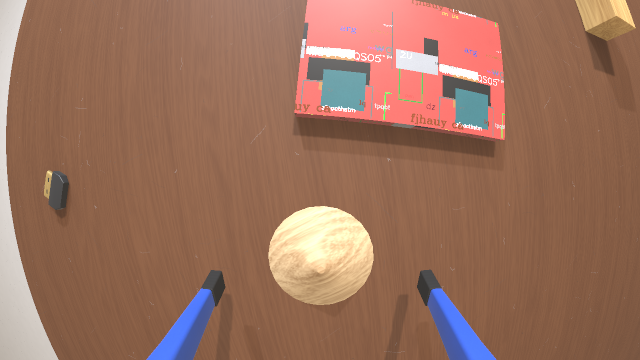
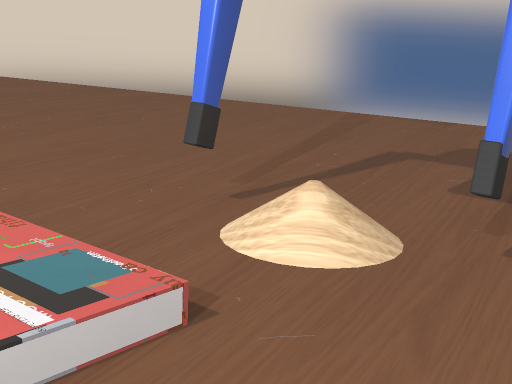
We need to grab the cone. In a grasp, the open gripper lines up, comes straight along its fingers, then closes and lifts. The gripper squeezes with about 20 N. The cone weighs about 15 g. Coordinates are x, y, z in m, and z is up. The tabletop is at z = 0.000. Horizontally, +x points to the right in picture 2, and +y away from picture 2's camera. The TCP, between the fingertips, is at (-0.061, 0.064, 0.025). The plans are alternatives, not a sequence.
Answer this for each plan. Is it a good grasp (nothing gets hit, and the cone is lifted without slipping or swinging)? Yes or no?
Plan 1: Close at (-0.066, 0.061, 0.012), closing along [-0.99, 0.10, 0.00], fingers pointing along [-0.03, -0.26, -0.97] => No
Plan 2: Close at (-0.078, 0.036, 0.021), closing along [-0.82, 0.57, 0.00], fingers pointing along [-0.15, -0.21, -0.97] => No
